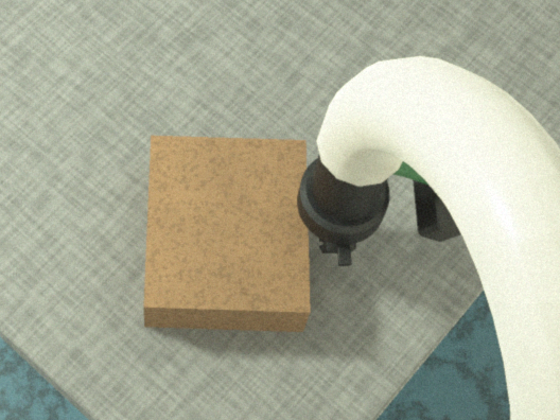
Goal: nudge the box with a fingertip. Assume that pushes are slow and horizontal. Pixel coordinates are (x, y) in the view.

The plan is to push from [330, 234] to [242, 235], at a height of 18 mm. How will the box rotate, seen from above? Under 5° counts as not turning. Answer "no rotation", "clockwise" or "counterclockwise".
no rotation

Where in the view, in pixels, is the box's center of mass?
[226, 232]
